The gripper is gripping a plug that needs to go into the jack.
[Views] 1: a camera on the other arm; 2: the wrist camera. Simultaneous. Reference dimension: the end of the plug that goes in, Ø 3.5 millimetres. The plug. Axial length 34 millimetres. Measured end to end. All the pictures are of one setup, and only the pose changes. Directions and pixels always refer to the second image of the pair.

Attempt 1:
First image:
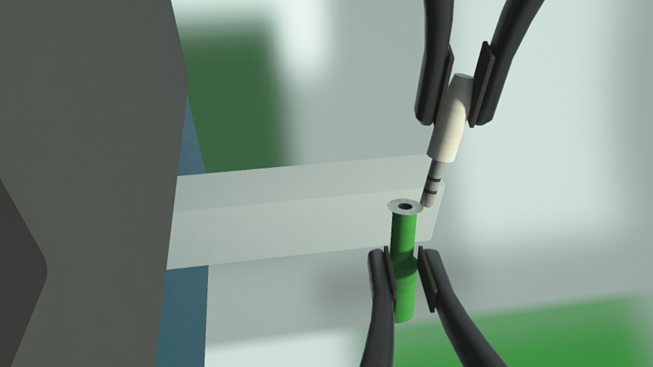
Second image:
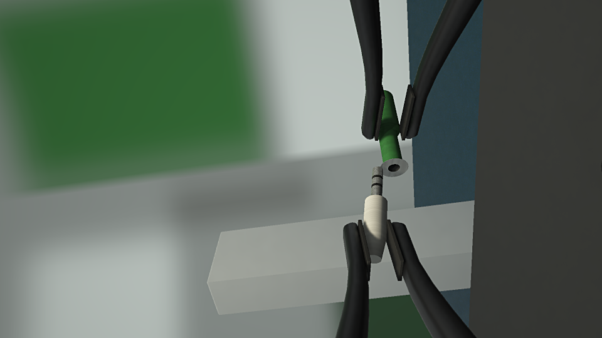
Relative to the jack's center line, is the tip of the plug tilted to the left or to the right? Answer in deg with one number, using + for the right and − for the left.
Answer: 9
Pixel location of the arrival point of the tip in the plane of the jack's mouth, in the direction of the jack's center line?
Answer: (377, 168)
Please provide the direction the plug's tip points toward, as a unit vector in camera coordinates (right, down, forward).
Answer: [0.16, -0.73, 0.67]

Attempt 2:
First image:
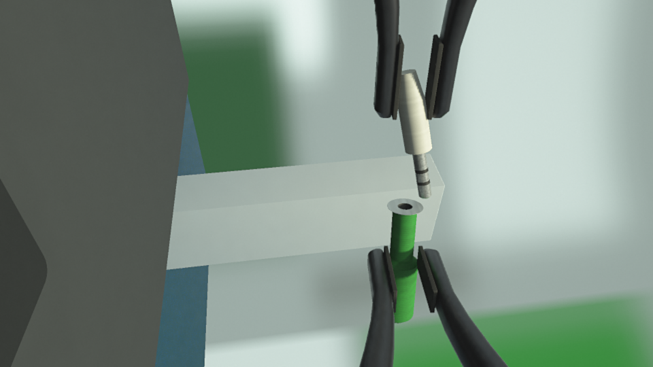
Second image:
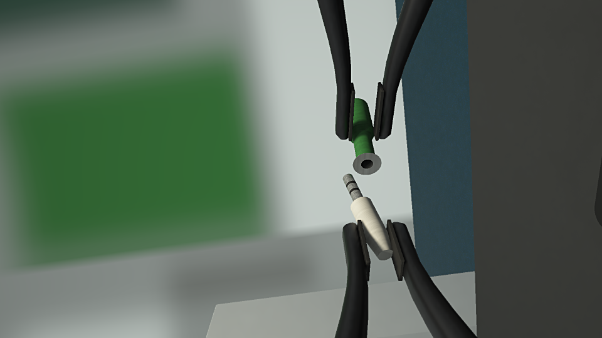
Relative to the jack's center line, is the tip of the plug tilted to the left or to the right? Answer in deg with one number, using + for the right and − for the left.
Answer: -13
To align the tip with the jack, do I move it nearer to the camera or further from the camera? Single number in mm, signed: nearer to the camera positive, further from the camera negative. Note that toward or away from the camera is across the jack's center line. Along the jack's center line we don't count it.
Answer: 4
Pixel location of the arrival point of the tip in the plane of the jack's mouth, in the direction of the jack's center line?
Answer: (347, 176)
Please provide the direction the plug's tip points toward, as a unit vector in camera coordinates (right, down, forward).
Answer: [-0.22, -0.61, 0.76]

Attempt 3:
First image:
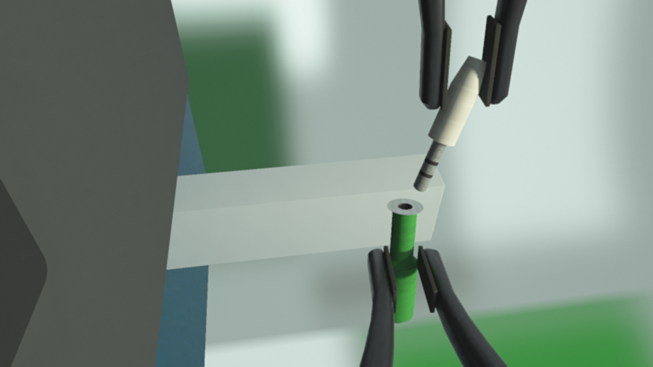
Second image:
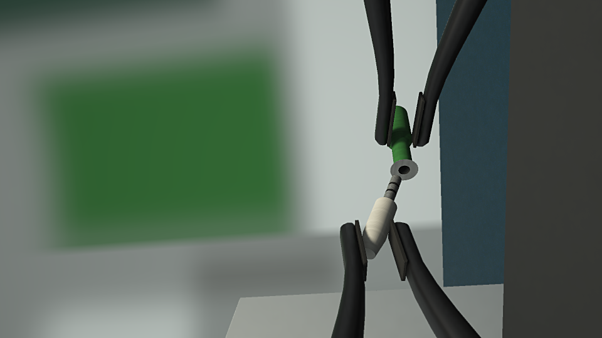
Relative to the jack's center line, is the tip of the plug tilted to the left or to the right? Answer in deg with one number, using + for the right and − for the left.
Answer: 18
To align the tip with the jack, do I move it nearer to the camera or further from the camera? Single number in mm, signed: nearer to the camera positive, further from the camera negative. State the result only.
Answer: -1
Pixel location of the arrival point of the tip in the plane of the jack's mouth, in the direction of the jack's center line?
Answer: (395, 168)
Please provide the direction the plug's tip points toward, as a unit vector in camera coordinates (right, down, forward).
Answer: [0.39, -0.59, 0.70]

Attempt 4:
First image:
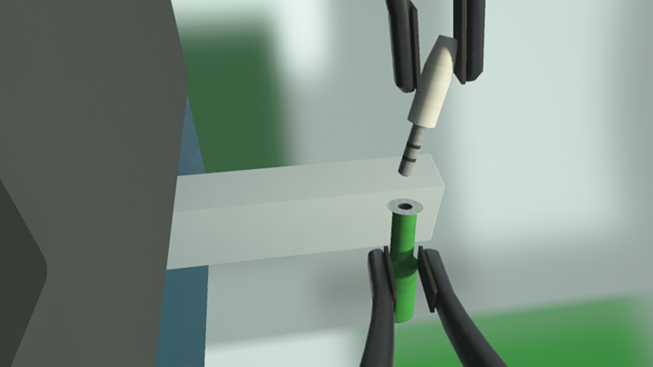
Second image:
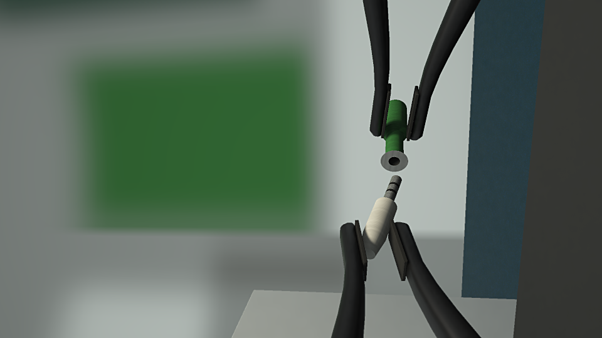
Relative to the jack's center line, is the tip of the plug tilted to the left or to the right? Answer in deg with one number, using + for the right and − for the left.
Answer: 13
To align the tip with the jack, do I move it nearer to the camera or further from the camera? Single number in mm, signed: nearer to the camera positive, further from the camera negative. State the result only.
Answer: 0
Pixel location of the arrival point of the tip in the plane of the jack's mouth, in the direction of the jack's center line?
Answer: (397, 161)
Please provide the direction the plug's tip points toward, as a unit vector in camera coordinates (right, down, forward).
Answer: [0.39, -0.59, 0.71]
